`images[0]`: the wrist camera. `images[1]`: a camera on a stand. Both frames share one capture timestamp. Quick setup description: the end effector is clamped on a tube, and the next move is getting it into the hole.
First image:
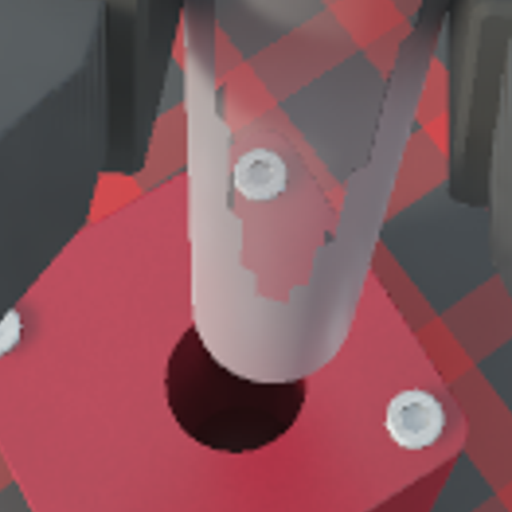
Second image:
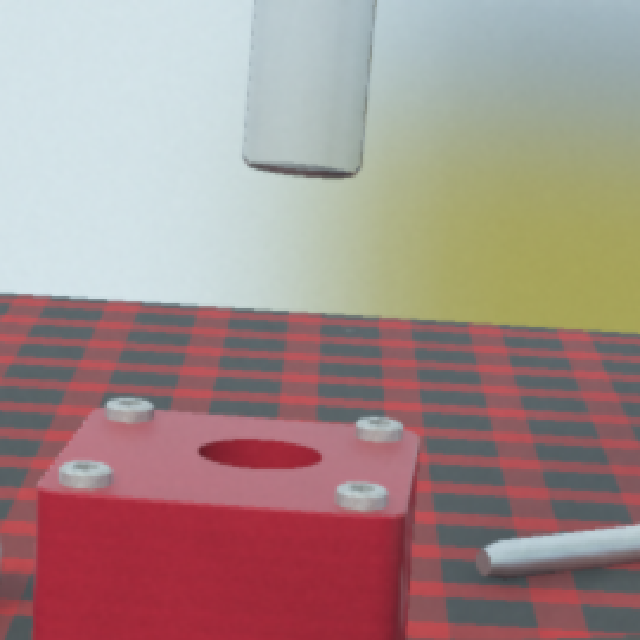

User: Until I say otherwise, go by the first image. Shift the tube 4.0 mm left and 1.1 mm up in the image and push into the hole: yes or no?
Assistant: Yes. It's already straight, so go ahead.
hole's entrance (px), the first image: (236, 380)
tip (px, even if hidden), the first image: (273, 304)
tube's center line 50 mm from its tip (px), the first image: (297, 119)
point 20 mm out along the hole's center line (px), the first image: (233, 335)
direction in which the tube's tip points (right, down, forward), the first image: [-0.06, 0.43, 0.90]
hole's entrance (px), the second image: (260, 453)
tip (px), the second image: (301, 170)
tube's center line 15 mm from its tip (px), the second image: (311, 48)
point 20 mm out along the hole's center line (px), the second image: (268, 299)
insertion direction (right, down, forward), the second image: [-0.08, 0.96, 0.28]
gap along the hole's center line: 36.1 mm
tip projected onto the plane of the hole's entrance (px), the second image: (285, 450)
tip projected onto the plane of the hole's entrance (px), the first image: (271, 389)

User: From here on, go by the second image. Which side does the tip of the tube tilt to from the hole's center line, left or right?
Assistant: left
